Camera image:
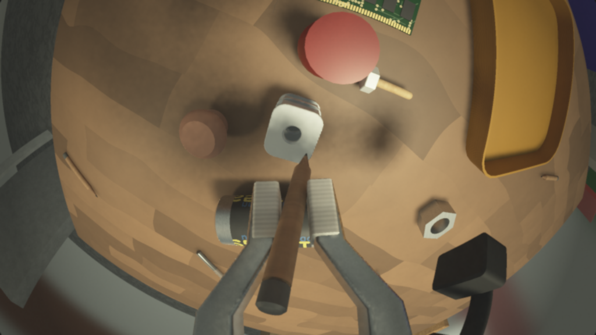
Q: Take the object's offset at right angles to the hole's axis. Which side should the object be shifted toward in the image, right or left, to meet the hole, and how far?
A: Left, 8.8 mm
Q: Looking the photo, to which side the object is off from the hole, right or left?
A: Right
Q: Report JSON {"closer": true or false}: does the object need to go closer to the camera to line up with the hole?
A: {"closer": true}
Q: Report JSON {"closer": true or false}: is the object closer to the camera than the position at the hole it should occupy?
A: {"closer": false}
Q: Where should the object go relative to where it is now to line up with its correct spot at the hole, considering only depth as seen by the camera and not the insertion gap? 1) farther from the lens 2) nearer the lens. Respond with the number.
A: 2
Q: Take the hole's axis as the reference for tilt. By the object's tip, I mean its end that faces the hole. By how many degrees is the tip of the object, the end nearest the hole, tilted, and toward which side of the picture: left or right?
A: 5.8° to the right
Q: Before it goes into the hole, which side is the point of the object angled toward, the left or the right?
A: It's angled toward the right.
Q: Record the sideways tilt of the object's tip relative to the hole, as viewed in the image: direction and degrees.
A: Right, 5.8°
